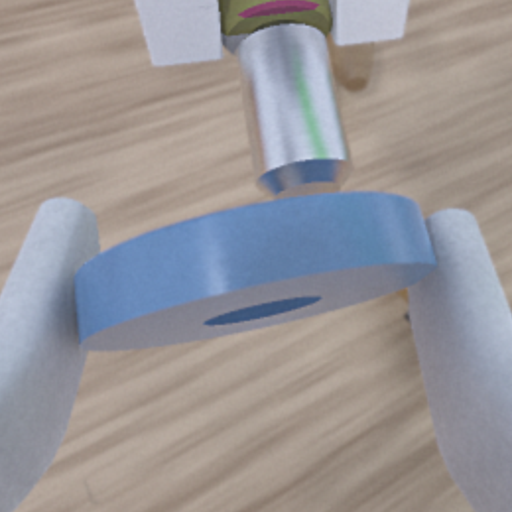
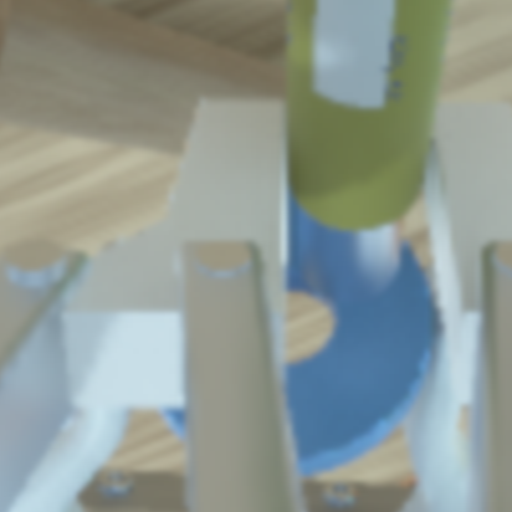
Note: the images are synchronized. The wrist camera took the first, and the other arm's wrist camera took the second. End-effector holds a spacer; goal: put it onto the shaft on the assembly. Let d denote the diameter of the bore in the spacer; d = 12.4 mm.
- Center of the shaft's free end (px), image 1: (307, 193)
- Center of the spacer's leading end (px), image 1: (250, 248)
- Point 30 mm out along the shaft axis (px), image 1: (363, 488)
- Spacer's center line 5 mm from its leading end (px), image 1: (259, 296)
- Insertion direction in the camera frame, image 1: [-0.15, -0.89, 0.44]
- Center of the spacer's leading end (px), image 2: (284, 315)
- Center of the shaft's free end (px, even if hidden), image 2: (348, 266)
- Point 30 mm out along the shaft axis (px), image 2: (340, 365)
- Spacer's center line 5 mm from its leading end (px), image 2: (286, 331)
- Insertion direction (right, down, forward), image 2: [0.07, -0.53, -0.85]
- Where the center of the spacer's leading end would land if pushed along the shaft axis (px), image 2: (284, 293)
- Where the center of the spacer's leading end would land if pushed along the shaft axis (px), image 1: (242, 193)
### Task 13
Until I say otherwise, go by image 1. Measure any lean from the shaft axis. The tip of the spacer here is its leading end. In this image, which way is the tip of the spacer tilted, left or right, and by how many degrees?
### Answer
Left, 3 degrees
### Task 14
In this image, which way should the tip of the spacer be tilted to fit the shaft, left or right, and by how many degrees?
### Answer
Right, 3 degrees
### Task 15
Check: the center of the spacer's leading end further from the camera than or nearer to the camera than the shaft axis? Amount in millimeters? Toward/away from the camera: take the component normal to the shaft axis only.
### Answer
Nearer, 4.2 mm
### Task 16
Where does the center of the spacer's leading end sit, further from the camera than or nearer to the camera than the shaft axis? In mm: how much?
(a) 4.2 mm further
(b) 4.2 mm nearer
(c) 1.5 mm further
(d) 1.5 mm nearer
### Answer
b
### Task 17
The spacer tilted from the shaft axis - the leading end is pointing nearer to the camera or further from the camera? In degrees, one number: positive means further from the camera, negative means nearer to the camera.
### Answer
-3
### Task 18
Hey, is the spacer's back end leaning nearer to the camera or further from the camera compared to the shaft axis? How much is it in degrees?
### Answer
Further, 3°
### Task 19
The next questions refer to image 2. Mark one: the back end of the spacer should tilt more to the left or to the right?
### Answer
left
